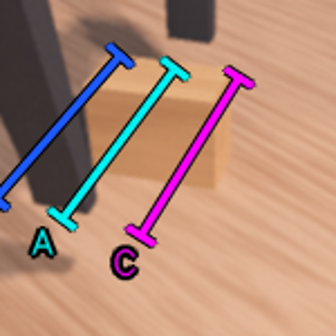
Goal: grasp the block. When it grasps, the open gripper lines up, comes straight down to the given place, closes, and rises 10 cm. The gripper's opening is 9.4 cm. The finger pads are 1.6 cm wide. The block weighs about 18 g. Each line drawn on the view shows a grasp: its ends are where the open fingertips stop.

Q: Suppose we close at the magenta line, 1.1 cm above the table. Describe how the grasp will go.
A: It's held firmly, and lifts cleanly.
